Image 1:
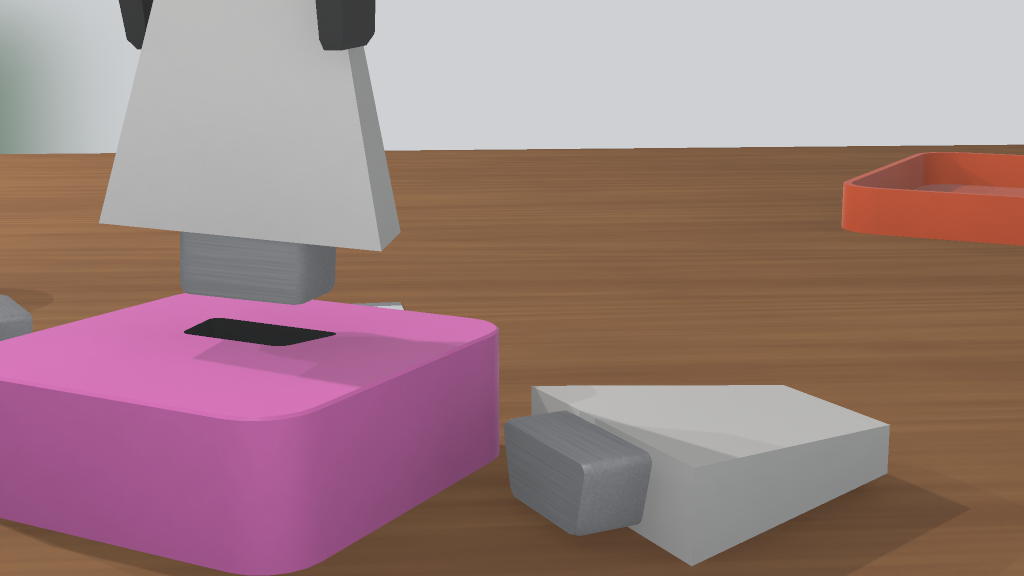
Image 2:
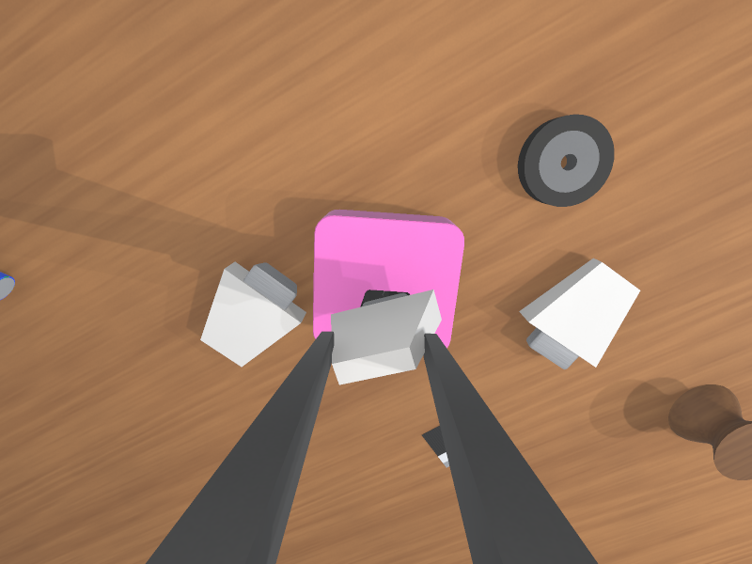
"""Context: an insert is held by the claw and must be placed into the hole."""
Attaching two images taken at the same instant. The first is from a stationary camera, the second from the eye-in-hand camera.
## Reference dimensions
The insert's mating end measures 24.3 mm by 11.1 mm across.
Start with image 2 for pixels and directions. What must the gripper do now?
Swing the insert's rear end 5° right and 2° to the far side, pivoting on its tip. Twist it 20° clockwise, as seen from its rear end. Then push it straight in.
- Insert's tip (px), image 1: [251, 290]
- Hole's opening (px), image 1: [253, 332]
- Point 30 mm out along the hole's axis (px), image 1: [245, 140]
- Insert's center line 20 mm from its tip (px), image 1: [253, 163]
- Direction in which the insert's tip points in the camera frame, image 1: [-0.07, 0.96, 0.26]
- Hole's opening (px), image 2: [387, 303]
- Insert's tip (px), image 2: [387, 308]
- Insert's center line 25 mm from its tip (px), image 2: [381, 331]
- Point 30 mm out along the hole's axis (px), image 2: [387, 332]
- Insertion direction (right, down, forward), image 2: [0.02, -0.31, 0.95]
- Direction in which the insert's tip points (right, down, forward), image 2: [0.11, -0.27, 0.95]
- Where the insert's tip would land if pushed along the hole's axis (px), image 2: [387, 303]
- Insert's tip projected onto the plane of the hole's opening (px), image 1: [253, 332]

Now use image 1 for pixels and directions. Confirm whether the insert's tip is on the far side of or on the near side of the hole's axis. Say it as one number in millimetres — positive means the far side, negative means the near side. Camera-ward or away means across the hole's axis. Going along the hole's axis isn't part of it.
0.0
